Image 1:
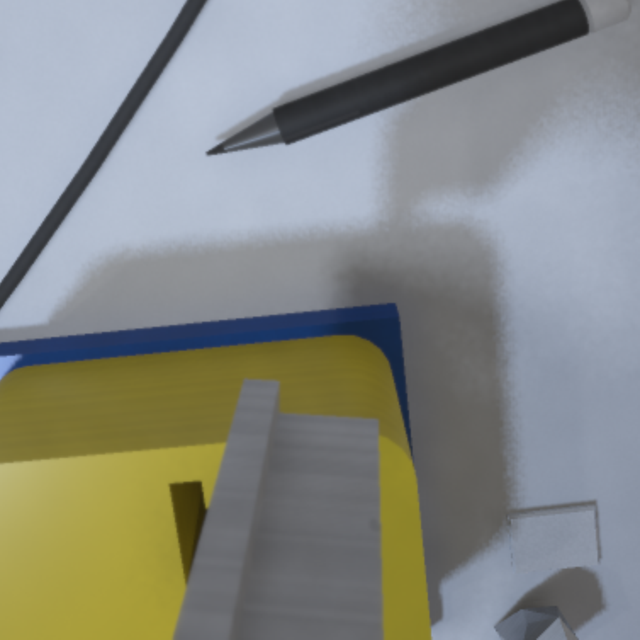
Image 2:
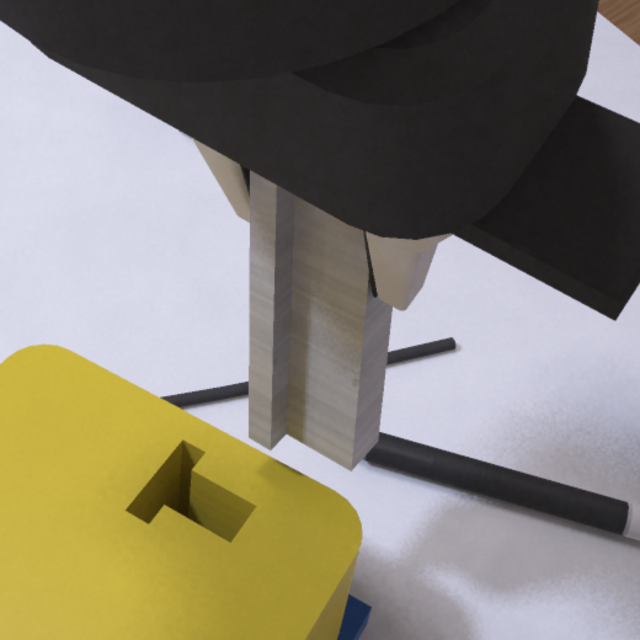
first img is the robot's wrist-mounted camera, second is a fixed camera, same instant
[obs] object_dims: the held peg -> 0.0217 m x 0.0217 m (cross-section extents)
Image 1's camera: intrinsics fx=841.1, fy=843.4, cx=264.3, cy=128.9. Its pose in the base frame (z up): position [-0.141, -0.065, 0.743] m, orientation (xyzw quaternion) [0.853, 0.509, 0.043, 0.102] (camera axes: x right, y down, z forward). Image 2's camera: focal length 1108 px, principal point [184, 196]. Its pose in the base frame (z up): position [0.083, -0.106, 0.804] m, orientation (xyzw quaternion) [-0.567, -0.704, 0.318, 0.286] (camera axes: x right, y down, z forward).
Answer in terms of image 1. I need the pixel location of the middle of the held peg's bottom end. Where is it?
[310, 443]
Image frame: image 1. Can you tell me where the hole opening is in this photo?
[237, 531]
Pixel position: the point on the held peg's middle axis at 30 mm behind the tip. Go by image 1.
[295, 579]
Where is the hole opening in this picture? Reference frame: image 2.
[198, 498]
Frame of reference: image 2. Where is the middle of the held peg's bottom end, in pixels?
[320, 431]
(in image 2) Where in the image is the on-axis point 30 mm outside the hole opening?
[206, 404]
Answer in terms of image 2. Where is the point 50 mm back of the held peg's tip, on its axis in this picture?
[332, 246]
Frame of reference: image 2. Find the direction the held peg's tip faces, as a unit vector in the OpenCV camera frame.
[0.03, 0.80, 0.59]
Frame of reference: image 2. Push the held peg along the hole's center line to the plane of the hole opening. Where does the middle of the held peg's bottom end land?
[315, 460]
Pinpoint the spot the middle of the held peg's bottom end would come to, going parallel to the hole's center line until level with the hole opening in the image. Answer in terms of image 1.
[309, 410]
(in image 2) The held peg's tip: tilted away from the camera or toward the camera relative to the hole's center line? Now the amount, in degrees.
toward, 2°
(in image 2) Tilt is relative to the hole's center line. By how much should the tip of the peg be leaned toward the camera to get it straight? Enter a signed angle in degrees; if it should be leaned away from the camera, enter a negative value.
-2°
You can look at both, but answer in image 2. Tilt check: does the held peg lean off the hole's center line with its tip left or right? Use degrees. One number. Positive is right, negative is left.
5
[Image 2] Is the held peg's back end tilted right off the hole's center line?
no
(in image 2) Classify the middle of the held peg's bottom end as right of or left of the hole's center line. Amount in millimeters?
right, 23.3 mm
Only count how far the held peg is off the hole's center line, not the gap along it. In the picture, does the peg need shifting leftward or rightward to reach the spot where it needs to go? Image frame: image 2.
It needs shifting leftward.
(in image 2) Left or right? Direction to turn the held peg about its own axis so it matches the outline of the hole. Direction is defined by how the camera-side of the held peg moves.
right
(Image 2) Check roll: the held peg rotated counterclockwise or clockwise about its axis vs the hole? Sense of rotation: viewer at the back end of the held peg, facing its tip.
clockwise
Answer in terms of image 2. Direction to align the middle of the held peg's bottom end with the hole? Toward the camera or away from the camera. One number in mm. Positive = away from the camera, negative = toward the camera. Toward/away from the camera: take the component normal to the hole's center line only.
-14.6
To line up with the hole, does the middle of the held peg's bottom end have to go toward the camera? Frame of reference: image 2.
yes
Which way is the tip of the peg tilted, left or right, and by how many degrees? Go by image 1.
Right, 5 degrees
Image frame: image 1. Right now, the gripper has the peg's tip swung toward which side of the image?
Right
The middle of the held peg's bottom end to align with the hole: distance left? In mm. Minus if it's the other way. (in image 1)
12.0
